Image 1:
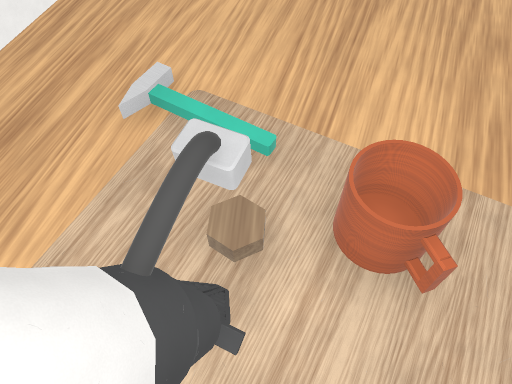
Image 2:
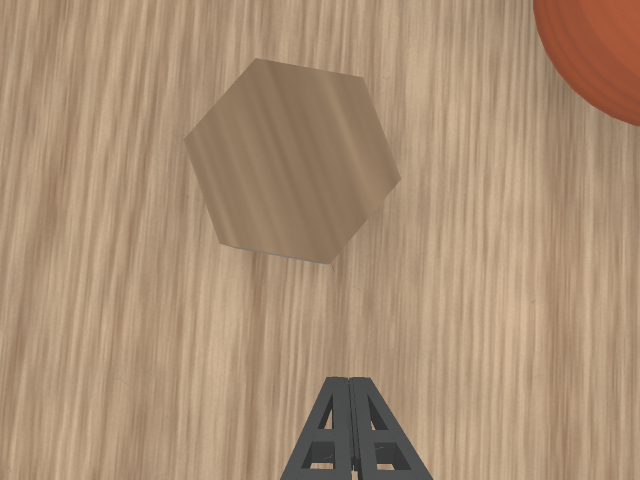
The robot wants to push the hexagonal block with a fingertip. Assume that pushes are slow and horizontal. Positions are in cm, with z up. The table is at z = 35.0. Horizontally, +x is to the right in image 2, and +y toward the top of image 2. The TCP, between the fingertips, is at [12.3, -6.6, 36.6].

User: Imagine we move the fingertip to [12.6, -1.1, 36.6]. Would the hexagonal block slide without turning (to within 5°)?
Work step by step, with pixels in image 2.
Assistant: The push goes from [347, 383] to [355, 184].
In image 2, it goes mostly up.
The center of mass is at [294, 169].
The push's line passes right of the center of mass.
Pushing up, right of the center of mass, turns it counterclockwise.
Answer: No.

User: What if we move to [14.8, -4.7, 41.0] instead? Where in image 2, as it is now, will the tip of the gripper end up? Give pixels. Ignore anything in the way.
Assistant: [511, 336]
